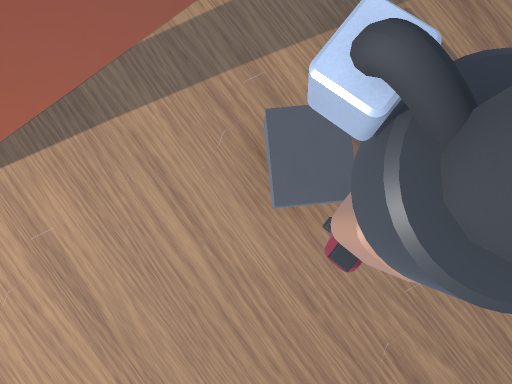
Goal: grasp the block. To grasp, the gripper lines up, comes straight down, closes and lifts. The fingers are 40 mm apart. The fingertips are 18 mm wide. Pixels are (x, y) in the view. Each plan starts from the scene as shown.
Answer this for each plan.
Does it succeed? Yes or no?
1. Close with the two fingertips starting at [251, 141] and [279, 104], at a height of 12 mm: No
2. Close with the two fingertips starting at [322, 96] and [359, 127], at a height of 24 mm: No
